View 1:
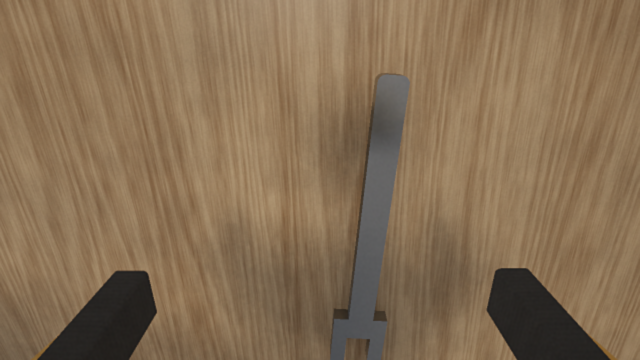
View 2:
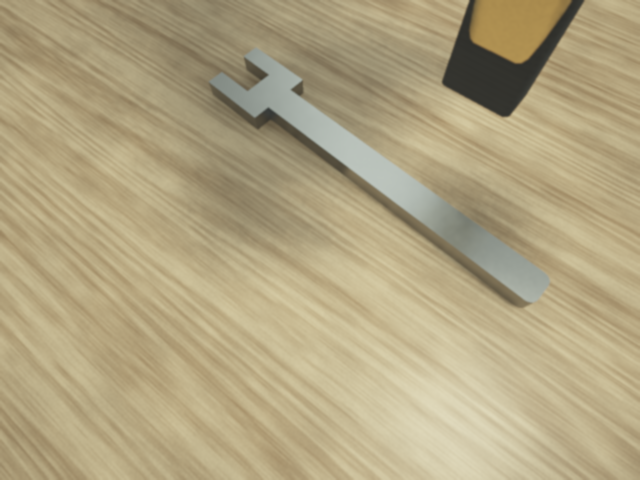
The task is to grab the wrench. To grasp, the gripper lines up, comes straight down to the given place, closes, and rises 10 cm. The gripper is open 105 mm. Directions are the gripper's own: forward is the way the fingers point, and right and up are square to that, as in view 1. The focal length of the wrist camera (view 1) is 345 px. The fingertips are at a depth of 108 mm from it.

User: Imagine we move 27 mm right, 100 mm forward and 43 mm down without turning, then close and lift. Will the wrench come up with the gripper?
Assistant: Yes

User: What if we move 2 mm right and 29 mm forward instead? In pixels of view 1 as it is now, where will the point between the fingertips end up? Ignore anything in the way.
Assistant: (325, 241)

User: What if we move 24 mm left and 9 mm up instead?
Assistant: (241, 268)

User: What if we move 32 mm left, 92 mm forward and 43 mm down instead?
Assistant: (268, 245)

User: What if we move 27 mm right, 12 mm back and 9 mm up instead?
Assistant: (419, 292)

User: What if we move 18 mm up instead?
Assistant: (321, 242)

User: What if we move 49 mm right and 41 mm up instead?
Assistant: (504, 168)

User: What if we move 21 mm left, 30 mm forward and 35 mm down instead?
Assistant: (272, 310)
